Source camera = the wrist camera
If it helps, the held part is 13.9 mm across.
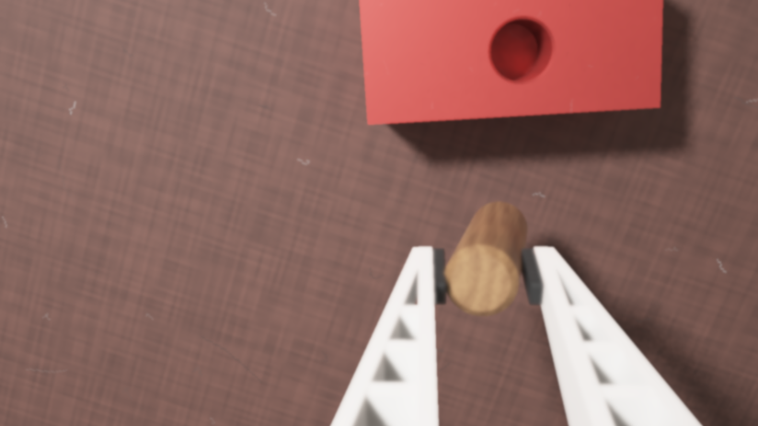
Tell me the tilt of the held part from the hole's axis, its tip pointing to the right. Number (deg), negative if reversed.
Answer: 10
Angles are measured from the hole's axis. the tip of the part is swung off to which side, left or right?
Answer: right
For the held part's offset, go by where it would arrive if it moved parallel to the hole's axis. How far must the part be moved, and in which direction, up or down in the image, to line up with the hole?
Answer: 43 mm up
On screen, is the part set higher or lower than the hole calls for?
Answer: lower
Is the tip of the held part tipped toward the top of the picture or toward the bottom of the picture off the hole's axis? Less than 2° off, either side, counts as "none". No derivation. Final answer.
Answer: none
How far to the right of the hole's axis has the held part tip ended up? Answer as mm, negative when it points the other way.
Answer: -4
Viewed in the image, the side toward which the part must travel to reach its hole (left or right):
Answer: Right
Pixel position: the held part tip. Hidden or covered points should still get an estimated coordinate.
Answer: (499, 228)
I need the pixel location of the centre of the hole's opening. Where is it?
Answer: (521, 50)
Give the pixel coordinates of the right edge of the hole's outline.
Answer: (552, 50)
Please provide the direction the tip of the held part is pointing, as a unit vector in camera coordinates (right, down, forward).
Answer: [0.23, -0.21, 0.95]
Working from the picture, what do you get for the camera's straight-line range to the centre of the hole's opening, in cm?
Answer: 17.7 cm
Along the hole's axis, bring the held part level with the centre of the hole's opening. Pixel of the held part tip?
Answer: (498, 227)
